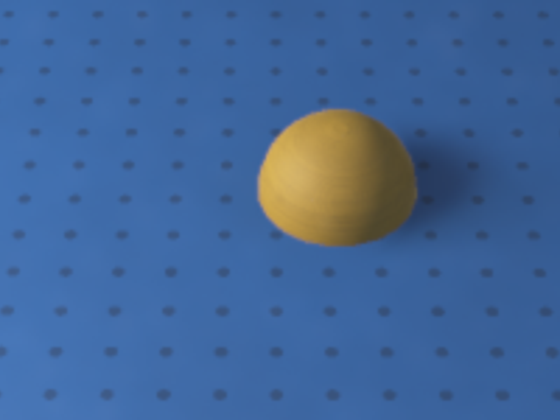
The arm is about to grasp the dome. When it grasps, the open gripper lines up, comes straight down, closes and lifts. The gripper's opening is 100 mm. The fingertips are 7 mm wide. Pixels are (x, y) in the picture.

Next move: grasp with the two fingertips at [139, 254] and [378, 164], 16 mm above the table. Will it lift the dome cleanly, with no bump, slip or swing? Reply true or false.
false
